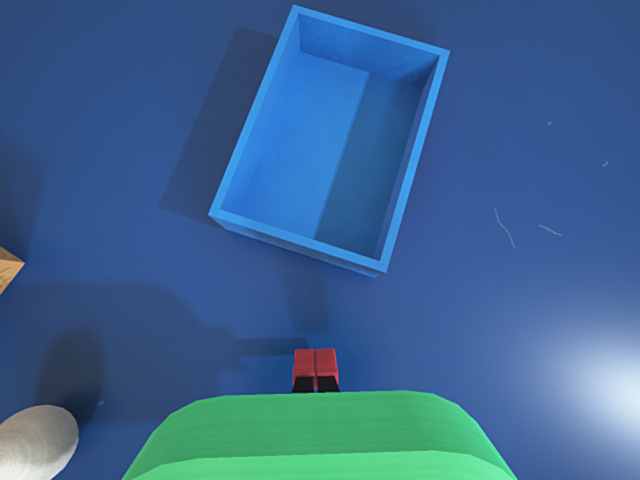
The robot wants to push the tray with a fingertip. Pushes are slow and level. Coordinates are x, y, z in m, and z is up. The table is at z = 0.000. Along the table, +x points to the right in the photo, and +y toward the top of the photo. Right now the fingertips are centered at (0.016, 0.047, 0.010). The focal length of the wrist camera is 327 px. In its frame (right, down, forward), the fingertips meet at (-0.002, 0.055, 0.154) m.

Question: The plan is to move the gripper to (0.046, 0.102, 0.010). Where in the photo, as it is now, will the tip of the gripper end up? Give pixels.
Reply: (375, 242)

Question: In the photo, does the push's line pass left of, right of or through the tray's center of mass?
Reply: Right of it

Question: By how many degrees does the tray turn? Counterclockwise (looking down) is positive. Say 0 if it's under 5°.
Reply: 12

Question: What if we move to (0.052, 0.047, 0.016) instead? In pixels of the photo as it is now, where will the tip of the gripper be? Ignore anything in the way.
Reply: (394, 358)
